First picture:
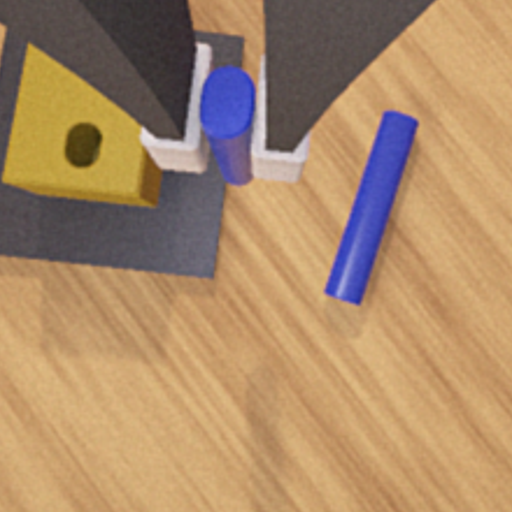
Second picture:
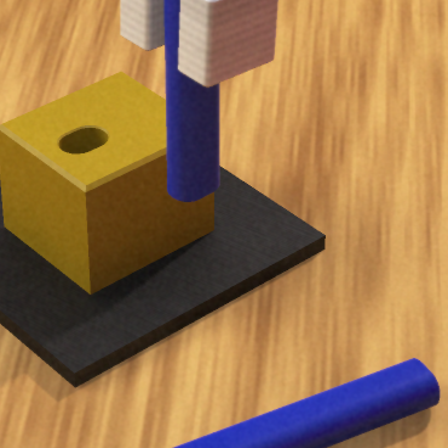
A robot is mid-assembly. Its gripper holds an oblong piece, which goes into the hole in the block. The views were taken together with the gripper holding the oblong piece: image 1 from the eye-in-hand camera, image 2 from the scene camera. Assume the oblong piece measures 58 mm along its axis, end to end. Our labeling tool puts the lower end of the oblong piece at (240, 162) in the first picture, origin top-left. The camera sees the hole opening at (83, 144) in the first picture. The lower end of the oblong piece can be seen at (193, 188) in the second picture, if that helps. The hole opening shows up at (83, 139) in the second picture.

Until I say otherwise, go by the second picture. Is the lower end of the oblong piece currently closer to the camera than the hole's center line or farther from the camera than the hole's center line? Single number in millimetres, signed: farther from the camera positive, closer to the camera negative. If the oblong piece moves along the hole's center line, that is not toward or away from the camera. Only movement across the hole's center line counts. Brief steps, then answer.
The second picture: tip at (193, 188), hole at (83, 139)
The first picture: tip at (240, 162), hole at (83, 144)
Let g be the gap along the axis, d the offset away from the second picture's camera, and s the offset to the right in the second picture
s ≈ 23.4 mm
In the second picture it looks -11.3 mm out along the axis: 0.83 g + 0.56 d - 0.02 s = -11.3
In the first picture it looks -31.0 mm out along the axis: 0.31 g + 0.94 d - 0.16 s = -31.0
Solving: g = 8.4 mm, d = -31.8 mm
Answer: -31.8

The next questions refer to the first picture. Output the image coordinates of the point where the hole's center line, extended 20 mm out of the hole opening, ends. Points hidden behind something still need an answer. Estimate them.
(58, 127)

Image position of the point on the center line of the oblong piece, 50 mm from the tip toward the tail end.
(229, 113)

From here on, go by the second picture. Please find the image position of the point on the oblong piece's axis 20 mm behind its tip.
(193, 107)

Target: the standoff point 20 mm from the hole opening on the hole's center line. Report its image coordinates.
(79, 62)

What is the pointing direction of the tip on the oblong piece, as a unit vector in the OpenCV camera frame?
[0.01, 0.83, 0.56]

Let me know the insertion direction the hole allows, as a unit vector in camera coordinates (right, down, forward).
[0.01, 0.83, 0.56]

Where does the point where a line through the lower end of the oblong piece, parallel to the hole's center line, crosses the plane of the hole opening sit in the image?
(193, 221)

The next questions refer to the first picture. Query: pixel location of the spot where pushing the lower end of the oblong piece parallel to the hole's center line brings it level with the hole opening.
(241, 167)
